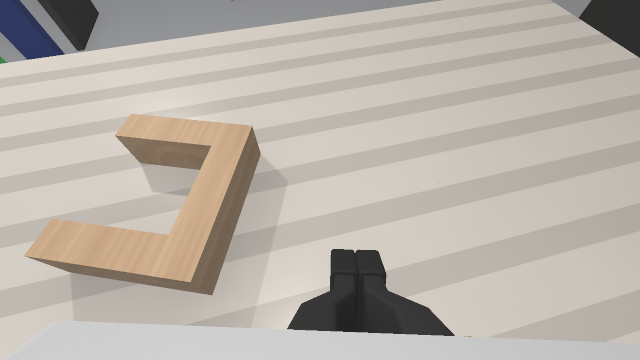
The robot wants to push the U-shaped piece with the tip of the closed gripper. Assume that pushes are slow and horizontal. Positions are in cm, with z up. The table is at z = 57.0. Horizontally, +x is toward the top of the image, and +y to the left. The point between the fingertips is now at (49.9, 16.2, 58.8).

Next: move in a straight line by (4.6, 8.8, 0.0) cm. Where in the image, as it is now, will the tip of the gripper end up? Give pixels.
(161, 179)

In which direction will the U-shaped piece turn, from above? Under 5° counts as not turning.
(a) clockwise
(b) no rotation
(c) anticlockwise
b
